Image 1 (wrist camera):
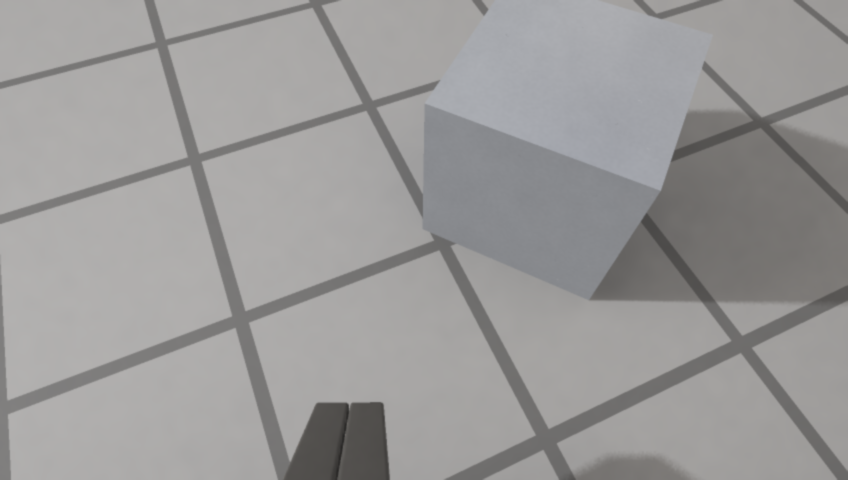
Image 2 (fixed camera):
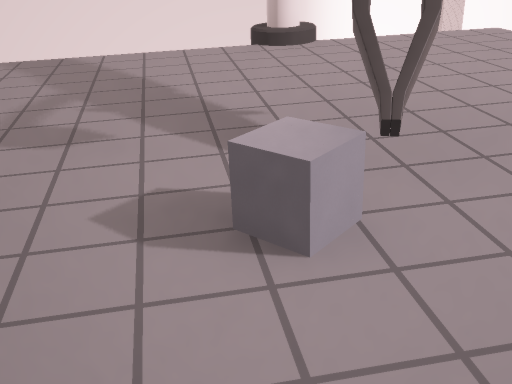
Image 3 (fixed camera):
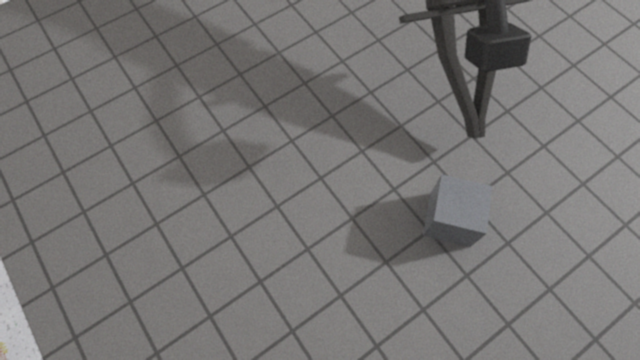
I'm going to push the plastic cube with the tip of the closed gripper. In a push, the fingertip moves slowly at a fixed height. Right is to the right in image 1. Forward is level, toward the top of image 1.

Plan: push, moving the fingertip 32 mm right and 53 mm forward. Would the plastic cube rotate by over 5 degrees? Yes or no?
No

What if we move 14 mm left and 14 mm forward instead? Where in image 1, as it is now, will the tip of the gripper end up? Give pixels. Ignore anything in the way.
(273, 356)

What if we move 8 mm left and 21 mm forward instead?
(313, 316)

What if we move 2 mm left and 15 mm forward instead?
(347, 351)

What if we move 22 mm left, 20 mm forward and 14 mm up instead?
(206, 288)

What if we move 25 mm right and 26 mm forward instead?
(500, 290)
